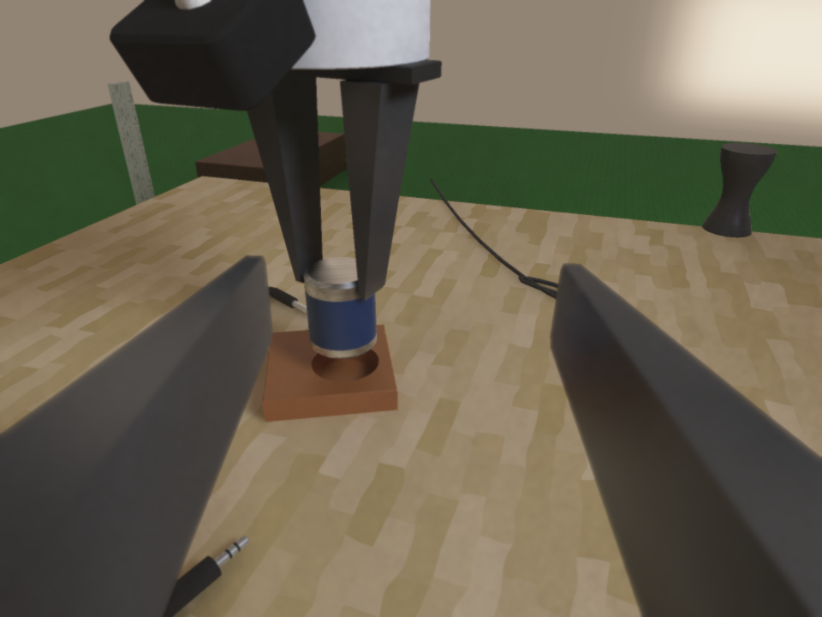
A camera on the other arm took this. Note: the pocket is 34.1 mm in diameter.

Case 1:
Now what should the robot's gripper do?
It's lined up and straight, so push it straight in.
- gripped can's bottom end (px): (343, 342)
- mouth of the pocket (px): (345, 361)
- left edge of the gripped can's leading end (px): (314, 344)
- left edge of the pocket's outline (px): (311, 364)
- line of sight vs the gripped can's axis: 58 deg
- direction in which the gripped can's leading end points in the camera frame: [0.00, 0.87, 0.48]
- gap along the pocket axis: 11.3 mm
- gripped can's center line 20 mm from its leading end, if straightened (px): (341, 307)
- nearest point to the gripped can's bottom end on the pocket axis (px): (344, 342)
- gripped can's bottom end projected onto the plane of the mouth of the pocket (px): (345, 361)
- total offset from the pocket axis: 0.2 mm
